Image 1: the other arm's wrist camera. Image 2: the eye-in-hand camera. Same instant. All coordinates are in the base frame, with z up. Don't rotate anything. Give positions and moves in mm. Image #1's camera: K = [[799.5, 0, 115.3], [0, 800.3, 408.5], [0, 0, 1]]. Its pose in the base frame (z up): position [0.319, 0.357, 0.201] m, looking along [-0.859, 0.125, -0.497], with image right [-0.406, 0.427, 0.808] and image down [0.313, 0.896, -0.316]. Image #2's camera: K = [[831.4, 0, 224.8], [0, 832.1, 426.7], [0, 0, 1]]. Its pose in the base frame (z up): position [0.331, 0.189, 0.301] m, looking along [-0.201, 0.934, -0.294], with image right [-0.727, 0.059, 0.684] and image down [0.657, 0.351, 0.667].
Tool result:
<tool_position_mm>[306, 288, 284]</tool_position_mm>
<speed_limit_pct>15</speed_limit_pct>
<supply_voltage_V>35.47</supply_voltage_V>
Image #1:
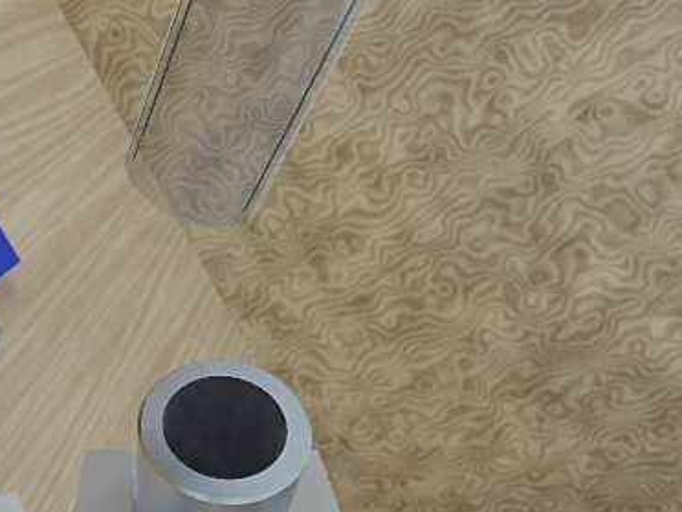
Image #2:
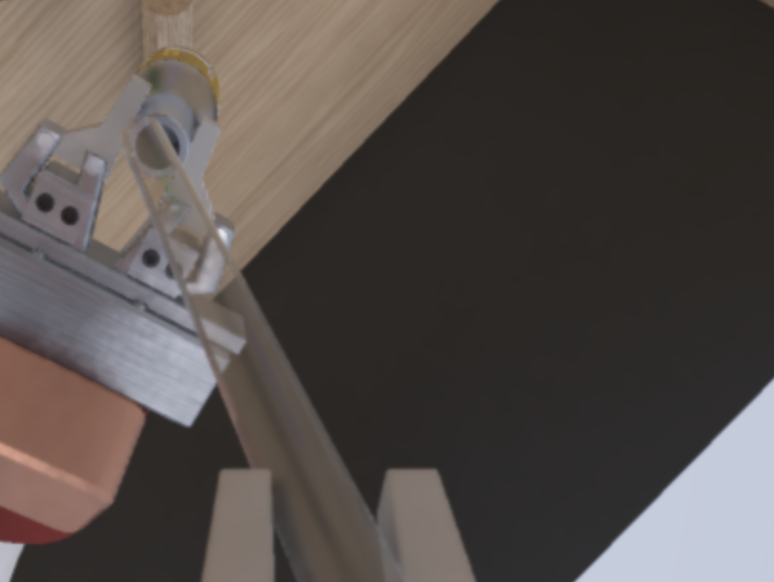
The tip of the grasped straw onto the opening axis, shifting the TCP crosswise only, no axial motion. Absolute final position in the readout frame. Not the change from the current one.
[309, 294, 288]
